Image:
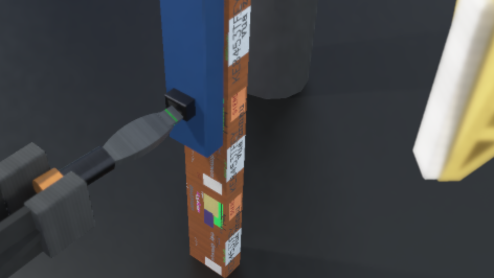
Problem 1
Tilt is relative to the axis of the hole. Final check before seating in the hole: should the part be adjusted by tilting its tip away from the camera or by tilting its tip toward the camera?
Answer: It should be adjusted by tilting its tip 4° away from the camera.

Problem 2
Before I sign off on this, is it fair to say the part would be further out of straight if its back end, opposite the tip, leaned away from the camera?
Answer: Yes

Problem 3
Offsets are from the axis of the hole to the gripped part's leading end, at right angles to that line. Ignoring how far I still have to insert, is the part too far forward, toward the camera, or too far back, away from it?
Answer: It's too far forward.

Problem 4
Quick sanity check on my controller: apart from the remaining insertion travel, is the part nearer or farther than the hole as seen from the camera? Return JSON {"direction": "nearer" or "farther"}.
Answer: {"direction": "nearer"}

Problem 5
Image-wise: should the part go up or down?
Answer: Up

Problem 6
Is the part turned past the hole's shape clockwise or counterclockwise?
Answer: clockwise

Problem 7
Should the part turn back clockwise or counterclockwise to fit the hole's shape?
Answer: counterclockwise

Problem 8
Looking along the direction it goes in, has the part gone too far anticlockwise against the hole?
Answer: No

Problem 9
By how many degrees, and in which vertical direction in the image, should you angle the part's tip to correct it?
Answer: 5° up

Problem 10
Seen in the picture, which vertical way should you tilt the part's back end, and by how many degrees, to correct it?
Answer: Down, 5°
